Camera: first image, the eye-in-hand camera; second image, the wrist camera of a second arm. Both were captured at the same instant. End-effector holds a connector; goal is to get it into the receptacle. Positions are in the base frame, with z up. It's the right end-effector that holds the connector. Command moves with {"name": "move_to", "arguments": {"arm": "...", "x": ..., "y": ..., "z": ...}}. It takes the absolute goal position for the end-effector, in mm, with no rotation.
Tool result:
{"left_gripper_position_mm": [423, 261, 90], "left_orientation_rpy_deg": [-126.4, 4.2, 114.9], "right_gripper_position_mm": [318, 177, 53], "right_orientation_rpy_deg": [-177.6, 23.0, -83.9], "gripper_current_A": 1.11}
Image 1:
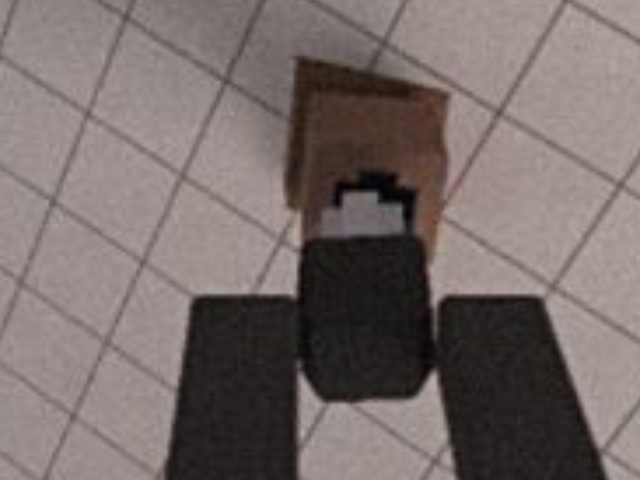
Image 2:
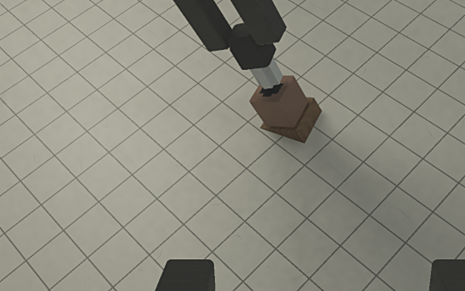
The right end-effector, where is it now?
[318, 177, 53]
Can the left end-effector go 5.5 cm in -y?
{"name": "move_to", "arguments": {"arm": "left", "x": 423, "y": 206, "z": 90}}
